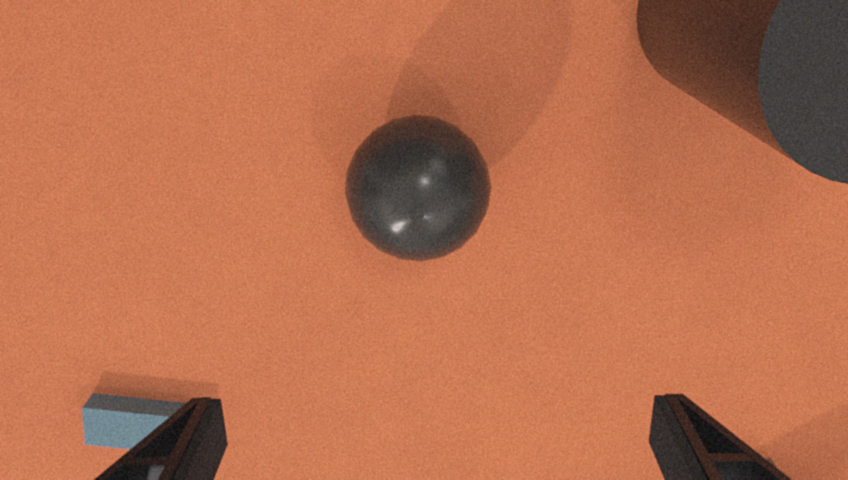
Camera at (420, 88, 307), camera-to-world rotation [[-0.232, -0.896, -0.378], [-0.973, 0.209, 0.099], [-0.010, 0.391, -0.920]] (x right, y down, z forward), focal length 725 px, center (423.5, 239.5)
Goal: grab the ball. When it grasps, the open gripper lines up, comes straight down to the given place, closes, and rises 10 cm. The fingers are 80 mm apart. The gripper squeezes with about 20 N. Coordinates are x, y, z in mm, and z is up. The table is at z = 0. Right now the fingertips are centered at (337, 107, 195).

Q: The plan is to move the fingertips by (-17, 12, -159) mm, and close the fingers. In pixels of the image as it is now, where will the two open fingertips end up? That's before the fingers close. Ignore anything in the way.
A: (316, 215) and (515, 212)

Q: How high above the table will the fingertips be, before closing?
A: 36 mm

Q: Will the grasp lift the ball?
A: Yes.
